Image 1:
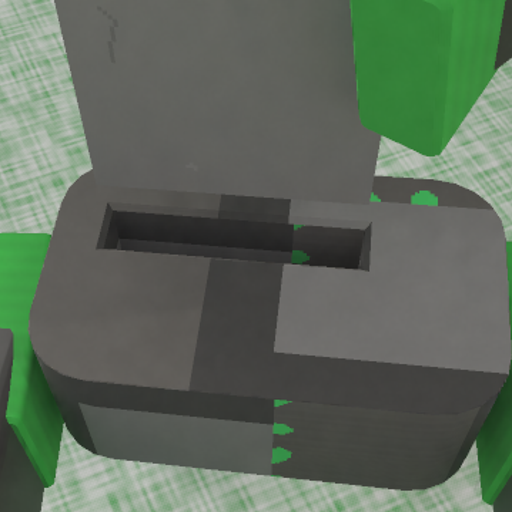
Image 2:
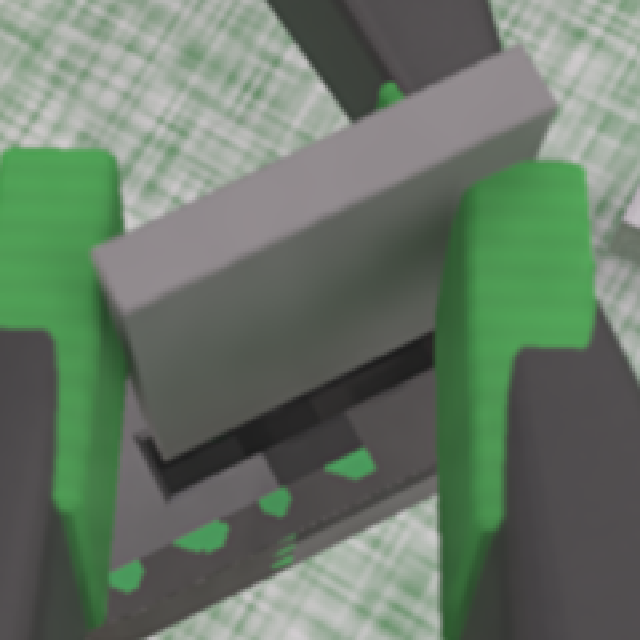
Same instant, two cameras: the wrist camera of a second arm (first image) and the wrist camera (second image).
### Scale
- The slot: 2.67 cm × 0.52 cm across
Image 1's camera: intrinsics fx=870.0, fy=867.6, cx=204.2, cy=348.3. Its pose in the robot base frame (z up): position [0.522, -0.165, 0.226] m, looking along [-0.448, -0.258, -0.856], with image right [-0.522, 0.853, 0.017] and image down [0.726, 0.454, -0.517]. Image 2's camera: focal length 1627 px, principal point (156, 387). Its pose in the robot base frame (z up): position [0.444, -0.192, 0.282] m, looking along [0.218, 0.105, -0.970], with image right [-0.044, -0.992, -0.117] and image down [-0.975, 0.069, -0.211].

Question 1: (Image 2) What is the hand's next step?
It's lined up and straight, so guide it straight in.
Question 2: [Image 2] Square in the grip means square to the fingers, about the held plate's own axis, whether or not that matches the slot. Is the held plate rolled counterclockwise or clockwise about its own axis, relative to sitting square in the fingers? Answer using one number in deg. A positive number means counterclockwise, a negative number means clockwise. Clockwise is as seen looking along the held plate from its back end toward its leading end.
+29
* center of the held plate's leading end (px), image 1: (233, 179)
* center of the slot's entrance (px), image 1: (233, 235)
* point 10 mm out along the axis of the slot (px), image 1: (231, 168)
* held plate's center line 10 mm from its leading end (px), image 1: (230, 99)
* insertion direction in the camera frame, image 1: [0.05, 0.52, 0.86]
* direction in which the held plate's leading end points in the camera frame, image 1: [0.05, 0.52, 0.86]
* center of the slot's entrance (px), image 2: (306, 392)
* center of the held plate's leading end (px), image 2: (307, 362)
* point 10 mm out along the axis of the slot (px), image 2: (310, 359)
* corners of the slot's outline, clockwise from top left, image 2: (142, 438), (440, 292), (471, 347), (170, 495)
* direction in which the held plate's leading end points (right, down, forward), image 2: [0.06, 0.25, 0.97]
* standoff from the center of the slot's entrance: 9 mm
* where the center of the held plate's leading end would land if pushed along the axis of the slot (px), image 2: (304, 391)
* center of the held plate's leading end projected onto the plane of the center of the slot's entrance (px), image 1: (234, 237)
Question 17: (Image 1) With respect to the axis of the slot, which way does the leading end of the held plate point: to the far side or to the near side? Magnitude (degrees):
0°
